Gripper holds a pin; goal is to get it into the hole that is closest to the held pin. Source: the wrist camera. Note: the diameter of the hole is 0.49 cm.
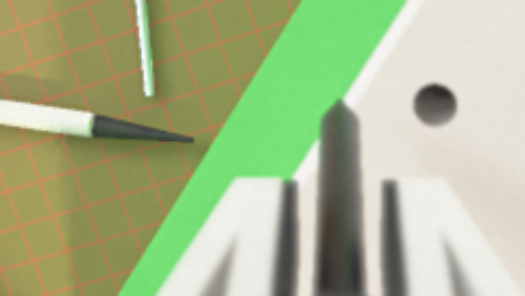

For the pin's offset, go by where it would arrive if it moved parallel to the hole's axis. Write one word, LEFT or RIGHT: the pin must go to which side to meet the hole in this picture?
RIGHT
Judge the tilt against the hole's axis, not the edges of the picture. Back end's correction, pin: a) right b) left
b
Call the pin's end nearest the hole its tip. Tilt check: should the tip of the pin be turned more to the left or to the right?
right
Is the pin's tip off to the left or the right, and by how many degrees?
The left, 9°
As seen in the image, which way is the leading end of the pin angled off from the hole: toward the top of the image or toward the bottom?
top
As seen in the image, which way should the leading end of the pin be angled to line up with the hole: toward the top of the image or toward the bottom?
bottom
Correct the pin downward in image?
Yes
